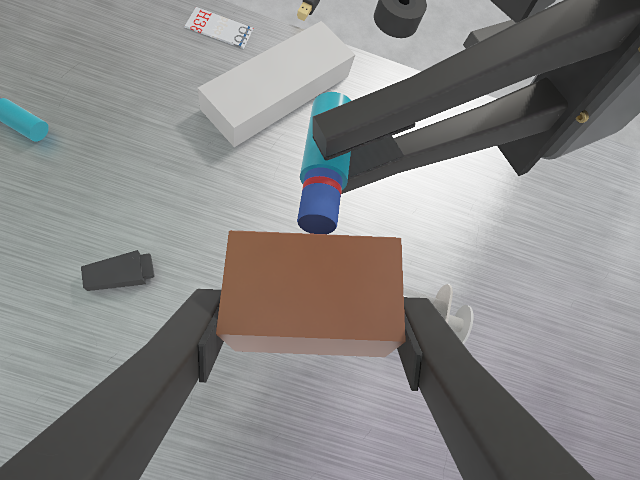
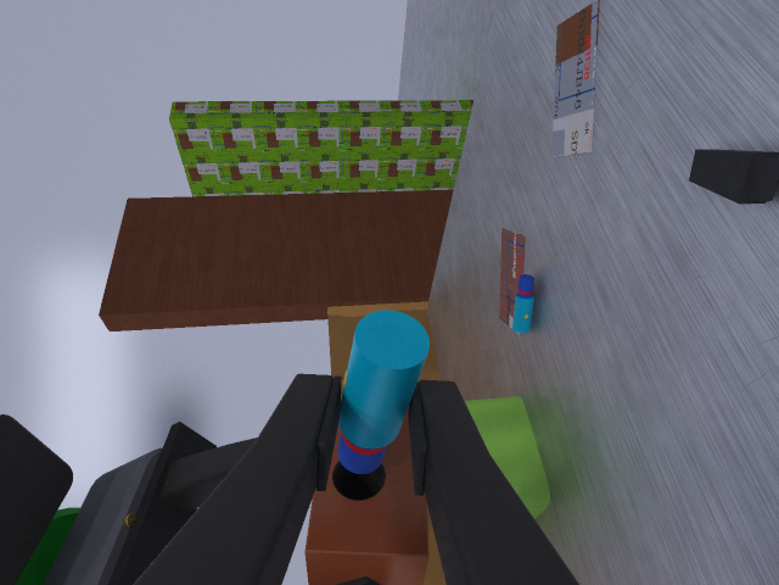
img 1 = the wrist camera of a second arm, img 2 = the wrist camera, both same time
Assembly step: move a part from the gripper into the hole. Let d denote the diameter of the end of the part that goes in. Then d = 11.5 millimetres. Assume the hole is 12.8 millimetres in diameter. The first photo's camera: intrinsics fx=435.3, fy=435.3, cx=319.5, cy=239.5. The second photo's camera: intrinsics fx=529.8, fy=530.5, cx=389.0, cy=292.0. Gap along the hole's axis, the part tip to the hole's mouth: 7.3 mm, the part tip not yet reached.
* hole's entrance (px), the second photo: (359, 475)
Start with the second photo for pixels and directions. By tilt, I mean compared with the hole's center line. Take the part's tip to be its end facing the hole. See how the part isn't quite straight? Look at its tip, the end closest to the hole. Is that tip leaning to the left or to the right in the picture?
Left
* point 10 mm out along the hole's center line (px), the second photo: (359, 453)
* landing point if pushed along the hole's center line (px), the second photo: (359, 469)
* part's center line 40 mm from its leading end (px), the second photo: (387, 356)
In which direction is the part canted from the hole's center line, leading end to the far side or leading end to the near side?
far side
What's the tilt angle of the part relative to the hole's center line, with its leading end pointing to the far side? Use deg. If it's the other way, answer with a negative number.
5
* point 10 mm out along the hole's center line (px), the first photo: (323, 216)
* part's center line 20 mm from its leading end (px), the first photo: (324, 169)
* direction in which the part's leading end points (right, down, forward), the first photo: [-0.12, 0.86, -0.49]
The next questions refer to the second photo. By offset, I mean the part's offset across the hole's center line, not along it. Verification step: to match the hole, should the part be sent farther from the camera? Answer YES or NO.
NO
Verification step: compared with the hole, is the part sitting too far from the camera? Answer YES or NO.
YES
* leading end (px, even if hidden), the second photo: (360, 453)
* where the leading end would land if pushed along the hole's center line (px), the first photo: (315, 249)
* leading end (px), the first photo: (316, 224)
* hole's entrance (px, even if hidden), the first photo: (322, 249)
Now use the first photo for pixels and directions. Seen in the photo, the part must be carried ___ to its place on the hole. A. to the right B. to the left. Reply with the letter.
A
